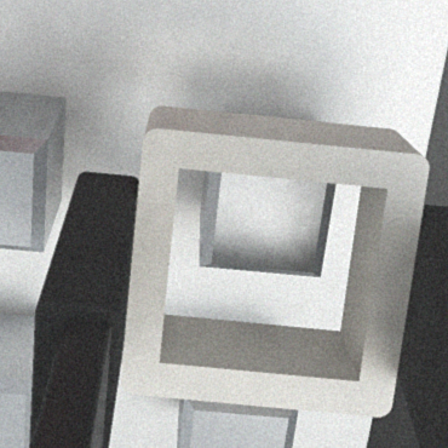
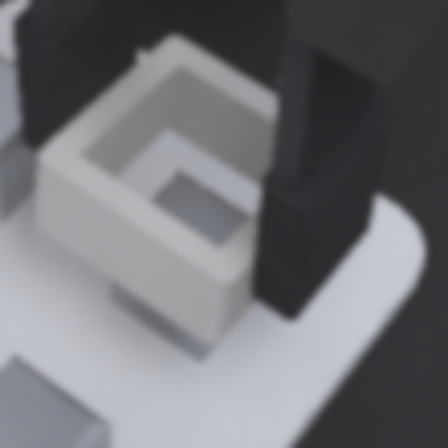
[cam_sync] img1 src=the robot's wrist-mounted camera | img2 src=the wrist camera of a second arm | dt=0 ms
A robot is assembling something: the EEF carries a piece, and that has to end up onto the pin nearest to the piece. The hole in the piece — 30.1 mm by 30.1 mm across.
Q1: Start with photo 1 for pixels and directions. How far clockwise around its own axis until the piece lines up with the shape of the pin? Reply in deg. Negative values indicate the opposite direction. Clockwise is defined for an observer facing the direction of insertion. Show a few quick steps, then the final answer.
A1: Across its leading end, its midline runs from [138, 225] to [384, 249]
Matched to the pin, that would run from [138, 226] to [385, 249]
So it's rolled about 0°
=> 0
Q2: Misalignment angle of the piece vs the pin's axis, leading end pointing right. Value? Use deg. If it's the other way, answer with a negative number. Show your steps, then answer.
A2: Leading end at [262, 237]
10 mm back along its center line: [266, 258]
If it were straight, that would be at [265, 269]
The difference has a component of 2.6 px right
At about 6.45 px/mm, that's 2.6 / 6.45 = 0.4 mm
Its rear end leans asin(0.4 / 10) = 2° that way, so its leading end points left
=> -2
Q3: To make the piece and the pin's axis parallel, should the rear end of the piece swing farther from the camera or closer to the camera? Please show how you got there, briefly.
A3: Leading end at [262, 237]
10 mm back along its center line: [266, 258]
If it were straight, that would be at [265, 269]
The difference has a component of 9.6 px closer to the camera
At about 5.63 px/mm, that's 9.6 / 5.63 = 1.7 mm
Its rear end leans asin(1.7 / 10) = 10° that way, so its leading end points farther from the camera
=> farther
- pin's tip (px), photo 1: [268, 223]
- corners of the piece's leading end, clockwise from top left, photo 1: [150, 104], [402, 129], [367, 363], [127, 341]
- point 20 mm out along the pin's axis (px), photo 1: [275, 285]
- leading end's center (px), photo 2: [185, 216]
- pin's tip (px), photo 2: [191, 233]
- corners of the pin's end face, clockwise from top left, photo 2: [181, 175], [259, 225], [202, 293], [124, 240]
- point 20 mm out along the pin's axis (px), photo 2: [194, 174]
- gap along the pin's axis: 5.0 mm
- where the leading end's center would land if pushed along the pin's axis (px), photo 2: [185, 230]
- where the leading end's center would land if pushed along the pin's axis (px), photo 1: [260, 223]
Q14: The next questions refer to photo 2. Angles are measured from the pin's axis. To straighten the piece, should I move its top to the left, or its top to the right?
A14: Top to the left
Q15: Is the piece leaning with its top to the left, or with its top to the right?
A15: Top to the right
